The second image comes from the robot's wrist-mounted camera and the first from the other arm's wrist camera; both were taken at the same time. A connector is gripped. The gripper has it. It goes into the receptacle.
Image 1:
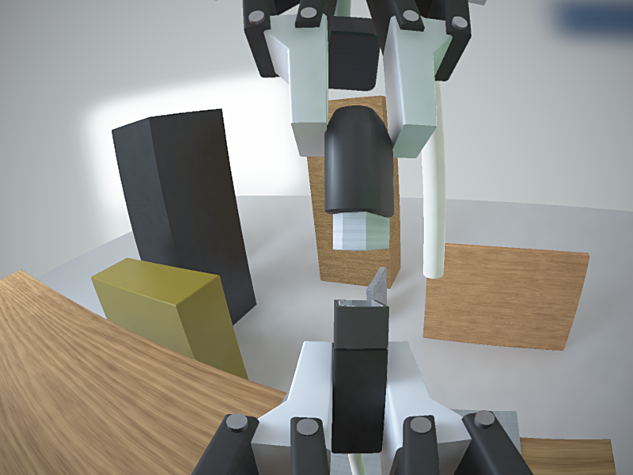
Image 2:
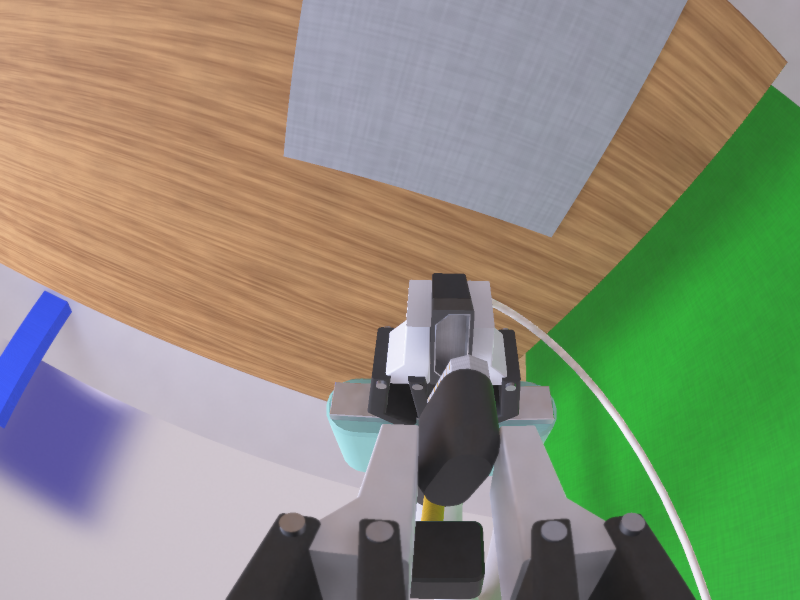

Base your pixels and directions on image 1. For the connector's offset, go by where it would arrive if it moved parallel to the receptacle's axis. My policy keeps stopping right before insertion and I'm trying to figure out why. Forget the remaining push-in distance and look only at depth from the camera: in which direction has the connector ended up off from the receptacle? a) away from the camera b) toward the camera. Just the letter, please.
b

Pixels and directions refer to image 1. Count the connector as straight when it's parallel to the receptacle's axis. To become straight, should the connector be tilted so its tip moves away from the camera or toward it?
It should be tilted so its tip moves toward the camera.

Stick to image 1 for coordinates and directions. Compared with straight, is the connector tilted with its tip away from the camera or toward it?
It's tilted with its tip away from the camera.

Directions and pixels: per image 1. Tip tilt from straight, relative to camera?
7° away from the camera.

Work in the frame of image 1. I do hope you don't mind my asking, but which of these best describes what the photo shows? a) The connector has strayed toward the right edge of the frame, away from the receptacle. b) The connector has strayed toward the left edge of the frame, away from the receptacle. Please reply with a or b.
a
